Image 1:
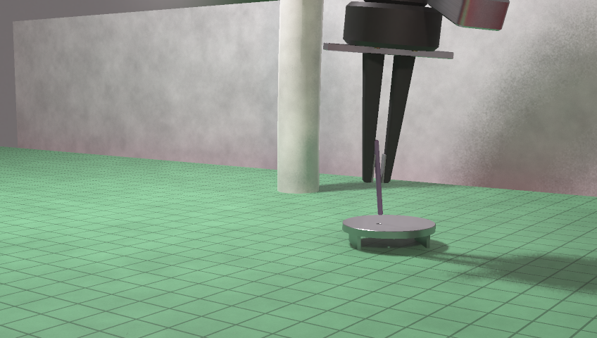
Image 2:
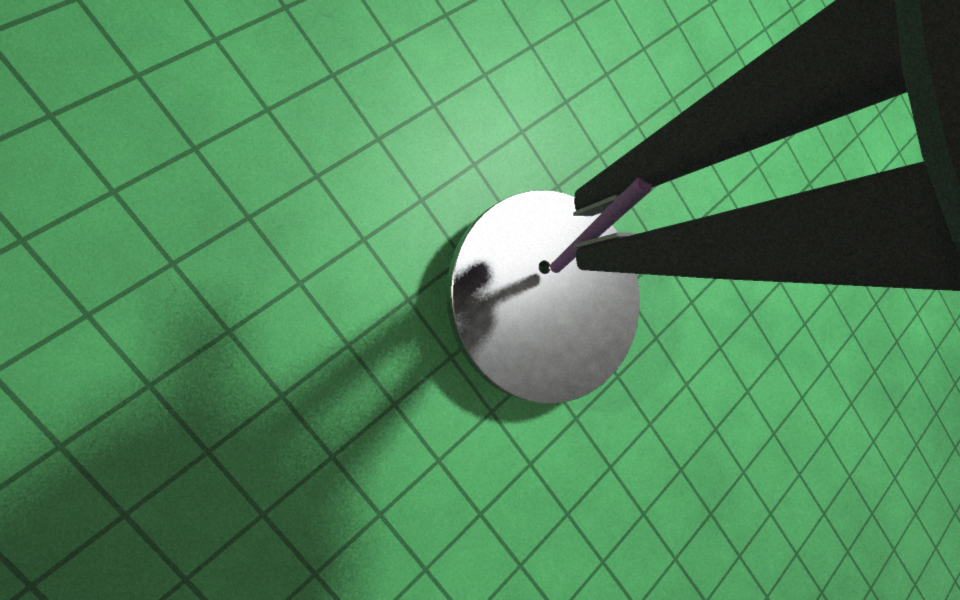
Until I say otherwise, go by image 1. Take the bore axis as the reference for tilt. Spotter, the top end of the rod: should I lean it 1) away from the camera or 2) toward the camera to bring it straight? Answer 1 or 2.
1
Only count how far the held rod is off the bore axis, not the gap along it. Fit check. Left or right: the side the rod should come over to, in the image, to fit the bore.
Left
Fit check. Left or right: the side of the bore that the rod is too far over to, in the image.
Right
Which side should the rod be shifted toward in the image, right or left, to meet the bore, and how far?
Left, 1 mm
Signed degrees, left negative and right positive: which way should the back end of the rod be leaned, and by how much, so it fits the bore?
+4°
